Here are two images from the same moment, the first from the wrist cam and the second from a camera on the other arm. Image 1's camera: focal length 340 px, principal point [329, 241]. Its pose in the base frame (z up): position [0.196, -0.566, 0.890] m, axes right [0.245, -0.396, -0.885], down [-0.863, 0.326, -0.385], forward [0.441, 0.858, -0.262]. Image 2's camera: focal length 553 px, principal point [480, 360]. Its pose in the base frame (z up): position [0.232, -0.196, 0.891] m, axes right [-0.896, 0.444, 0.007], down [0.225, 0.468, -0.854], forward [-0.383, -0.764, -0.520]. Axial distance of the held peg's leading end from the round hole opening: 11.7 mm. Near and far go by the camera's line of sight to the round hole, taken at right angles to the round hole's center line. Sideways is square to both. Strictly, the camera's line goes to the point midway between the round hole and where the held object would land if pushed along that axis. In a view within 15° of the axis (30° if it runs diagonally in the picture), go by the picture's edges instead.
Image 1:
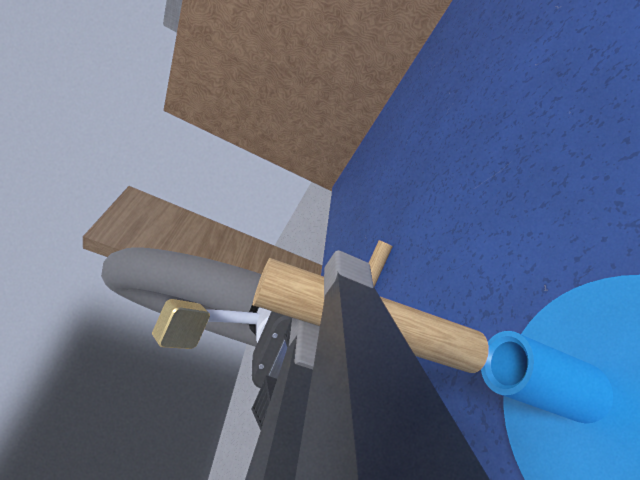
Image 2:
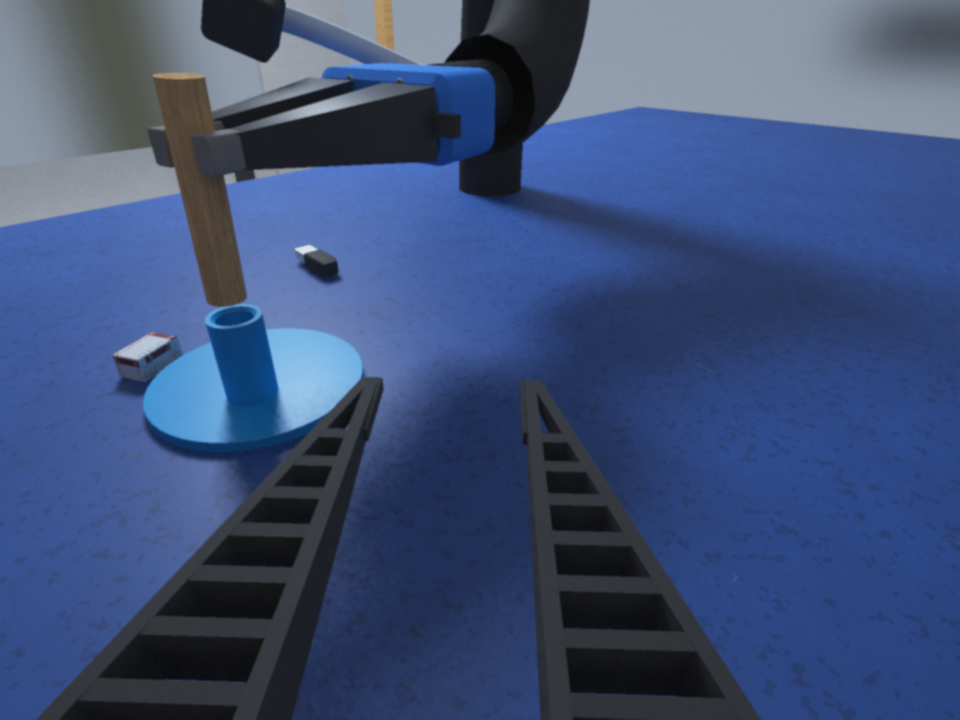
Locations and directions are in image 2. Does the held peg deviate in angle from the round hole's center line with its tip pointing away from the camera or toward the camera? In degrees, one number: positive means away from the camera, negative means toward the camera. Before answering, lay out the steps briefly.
If it were straight, the held peg would be seen about 67° from end-on
It's seen about 65° from end-on
Its back end leans 67 - 65 = 2° toward the camera, so its tip points away from the camera
Final answer: 2
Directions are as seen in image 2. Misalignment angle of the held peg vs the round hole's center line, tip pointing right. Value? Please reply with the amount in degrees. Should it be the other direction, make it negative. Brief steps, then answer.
Tip at [227, 298]
50 mm back along its center line: [203, 188]
If it were straight, that would be at [199, 187]
The difference has a component of 3.9 px right
At about 2.67 px/mm, that's 3.9 / 2.67 = 1.5 mm
Its back end leans asin(1.5 / 50) = 2° that way, so its tip points left
Final answer: -2
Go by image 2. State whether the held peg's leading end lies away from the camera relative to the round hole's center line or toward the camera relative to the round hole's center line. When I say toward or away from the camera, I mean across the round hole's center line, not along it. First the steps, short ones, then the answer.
Image 2: tip at [227, 298], round hole at [233, 315]
Image 1: tip at [472, 351], round hole at [505, 361]
Let g be the gap along the axis, d the offset away from image 2's camera, and s the offset to the right in image 2
s ≈ -1.0 mm
In image 2 it looks 8.4 mm out along the axis: 0.91 g + 0.41 d = 8.4
In image 1 it looks 12.1 mm out along the axis: 0.69 g - 0.69 d - 0.23 s = 12.1
Solving: g = 11.7 mm, d = -5.5 mm
Final answer: Toward
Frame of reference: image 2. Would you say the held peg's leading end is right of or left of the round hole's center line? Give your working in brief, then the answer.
Tip at [227, 298], round hole at [233, 315]
Gap along the axis ≈ 11.7 mm
Pushed straight in, it lands at [232, 321]
Its miss has a component of 2.3 px left
Scale that way ≈ 2.29 px/mm
Offset = 2.3 / 2.29 = 1.0 mm
Final answer: Left
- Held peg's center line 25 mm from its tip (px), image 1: [421, 334]
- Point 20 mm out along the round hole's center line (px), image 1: [466, 346]
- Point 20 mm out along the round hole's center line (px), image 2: [224, 276]
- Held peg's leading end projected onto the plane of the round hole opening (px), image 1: [494, 359]
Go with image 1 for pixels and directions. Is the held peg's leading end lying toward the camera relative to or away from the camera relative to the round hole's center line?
Away
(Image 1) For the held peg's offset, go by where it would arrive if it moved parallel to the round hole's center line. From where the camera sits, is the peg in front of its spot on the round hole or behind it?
behind
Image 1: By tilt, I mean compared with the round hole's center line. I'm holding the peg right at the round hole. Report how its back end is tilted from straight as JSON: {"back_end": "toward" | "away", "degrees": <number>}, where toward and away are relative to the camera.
{"back_end": "away", "degrees": 2}
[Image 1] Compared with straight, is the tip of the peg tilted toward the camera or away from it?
The tip is tilted 2° toward the camera.
